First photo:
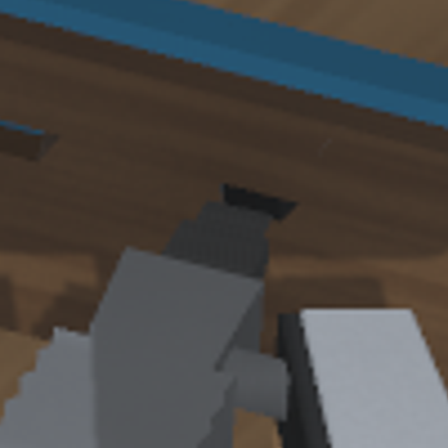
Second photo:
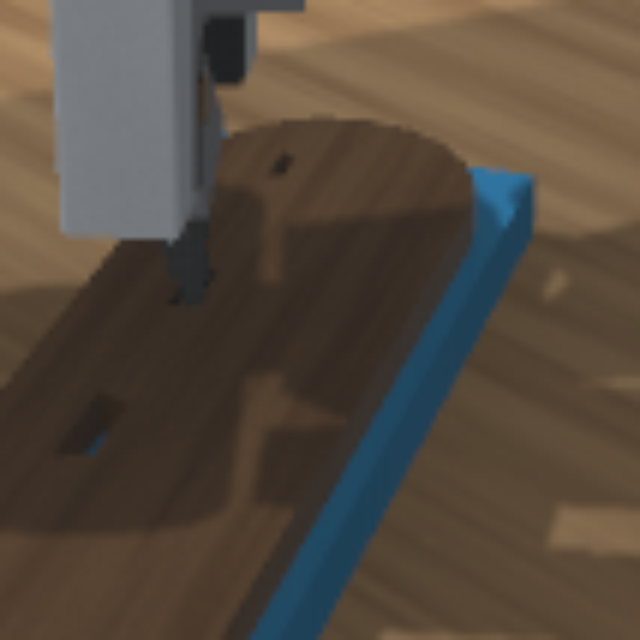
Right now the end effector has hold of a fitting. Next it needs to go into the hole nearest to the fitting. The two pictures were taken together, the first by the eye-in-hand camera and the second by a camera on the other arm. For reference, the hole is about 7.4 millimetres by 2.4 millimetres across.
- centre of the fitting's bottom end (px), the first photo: [240, 215]
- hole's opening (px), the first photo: [255, 203]
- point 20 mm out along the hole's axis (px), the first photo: [258, 352]
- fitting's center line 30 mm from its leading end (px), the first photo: [131, 417]
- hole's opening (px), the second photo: [195, 285]
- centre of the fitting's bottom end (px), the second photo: [199, 284]
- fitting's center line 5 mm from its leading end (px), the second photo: [190, 246]
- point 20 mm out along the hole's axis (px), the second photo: [182, 90]
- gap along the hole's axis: 1.0 mm
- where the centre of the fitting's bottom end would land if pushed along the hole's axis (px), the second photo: [199, 293]
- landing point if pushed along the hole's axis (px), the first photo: [240, 208]

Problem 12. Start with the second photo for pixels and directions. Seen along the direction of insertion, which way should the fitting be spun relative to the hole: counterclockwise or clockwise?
It should be spun clockwise.

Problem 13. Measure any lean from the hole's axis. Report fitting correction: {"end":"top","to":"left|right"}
{"end":"top","to":"right"}

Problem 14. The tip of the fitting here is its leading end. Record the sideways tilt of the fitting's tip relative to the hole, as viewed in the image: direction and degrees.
Right, 6°

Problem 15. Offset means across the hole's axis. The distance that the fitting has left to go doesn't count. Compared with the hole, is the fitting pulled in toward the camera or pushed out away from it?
Pulled in

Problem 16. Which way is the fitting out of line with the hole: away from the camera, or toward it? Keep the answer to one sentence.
It is out of line toward the camera.

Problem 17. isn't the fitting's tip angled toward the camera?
no

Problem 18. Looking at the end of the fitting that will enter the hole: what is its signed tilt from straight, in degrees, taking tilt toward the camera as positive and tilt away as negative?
-15°
